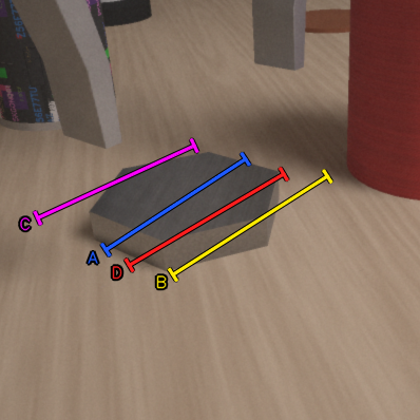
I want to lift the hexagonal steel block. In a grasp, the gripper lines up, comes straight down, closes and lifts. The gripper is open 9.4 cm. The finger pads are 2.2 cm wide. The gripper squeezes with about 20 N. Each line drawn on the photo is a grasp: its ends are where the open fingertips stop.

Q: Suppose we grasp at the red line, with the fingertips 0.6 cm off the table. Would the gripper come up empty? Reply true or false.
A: false
